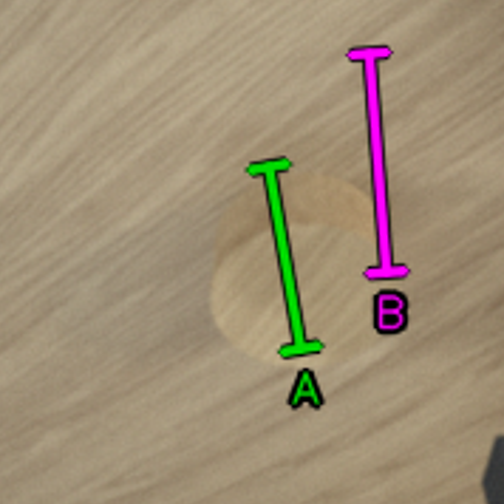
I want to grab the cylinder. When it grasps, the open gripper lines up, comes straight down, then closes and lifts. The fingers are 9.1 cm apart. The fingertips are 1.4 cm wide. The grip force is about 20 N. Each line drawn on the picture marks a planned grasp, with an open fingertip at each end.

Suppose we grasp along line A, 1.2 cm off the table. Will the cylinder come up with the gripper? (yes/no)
yes
